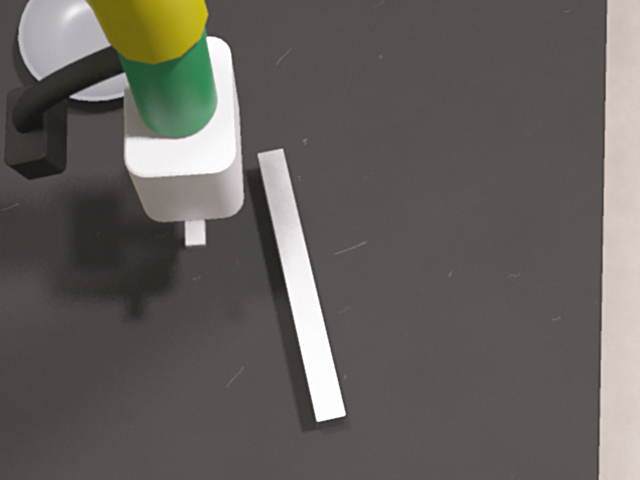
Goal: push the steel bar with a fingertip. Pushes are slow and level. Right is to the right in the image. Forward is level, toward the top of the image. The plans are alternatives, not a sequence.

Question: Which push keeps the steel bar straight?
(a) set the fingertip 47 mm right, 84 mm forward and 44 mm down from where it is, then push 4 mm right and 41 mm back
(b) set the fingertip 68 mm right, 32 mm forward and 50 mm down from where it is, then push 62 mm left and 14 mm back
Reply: (a)

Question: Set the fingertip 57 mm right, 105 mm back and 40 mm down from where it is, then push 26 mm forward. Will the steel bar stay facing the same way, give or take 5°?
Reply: Yes.

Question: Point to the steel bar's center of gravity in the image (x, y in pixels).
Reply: (299, 285)
